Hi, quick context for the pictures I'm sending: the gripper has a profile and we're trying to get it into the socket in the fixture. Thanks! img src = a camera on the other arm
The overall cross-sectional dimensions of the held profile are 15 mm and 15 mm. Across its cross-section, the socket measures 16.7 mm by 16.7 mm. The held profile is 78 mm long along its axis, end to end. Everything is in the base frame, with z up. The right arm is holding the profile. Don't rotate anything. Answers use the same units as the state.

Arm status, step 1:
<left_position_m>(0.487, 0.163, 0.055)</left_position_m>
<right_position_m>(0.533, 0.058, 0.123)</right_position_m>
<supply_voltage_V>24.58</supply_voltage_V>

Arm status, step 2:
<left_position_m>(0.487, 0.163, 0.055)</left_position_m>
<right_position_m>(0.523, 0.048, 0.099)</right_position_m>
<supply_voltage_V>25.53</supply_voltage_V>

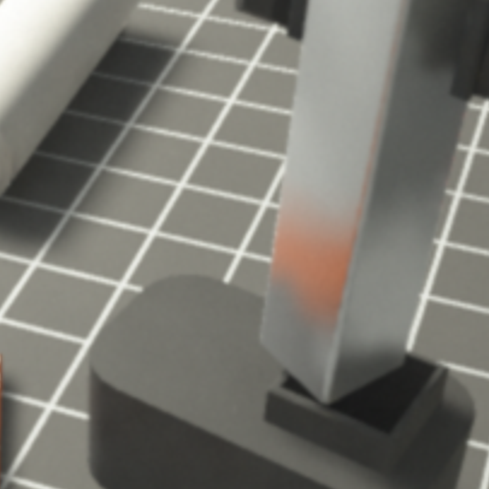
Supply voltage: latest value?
25.53 V
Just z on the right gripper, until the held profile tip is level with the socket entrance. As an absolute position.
(0.523, 0.048, 0.097)
